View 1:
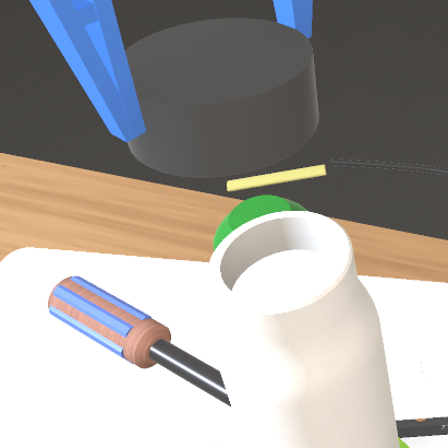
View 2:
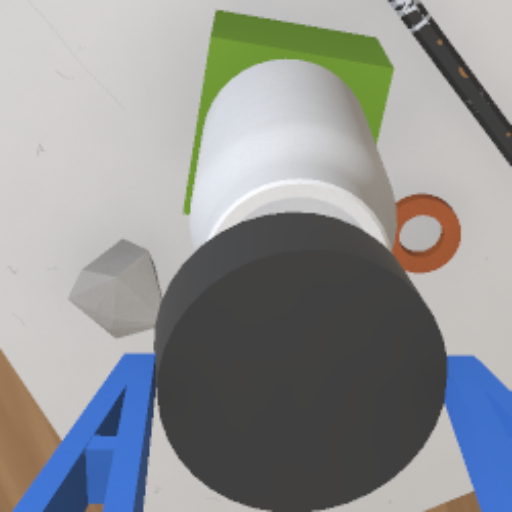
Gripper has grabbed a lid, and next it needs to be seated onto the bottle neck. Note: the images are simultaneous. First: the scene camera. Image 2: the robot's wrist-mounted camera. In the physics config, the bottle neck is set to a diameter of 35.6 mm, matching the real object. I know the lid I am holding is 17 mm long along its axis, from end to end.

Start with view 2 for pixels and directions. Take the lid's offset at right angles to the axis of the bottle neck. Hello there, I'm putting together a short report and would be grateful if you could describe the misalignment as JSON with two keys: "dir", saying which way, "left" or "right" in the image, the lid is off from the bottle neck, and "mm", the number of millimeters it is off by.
{"dir": "left", "mm": 3}
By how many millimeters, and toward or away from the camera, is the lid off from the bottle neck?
5 mm toward the camera.
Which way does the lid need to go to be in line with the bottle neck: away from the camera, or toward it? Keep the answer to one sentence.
It needs to go away from the camera.
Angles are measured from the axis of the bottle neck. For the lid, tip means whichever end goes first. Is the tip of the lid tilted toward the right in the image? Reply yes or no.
no
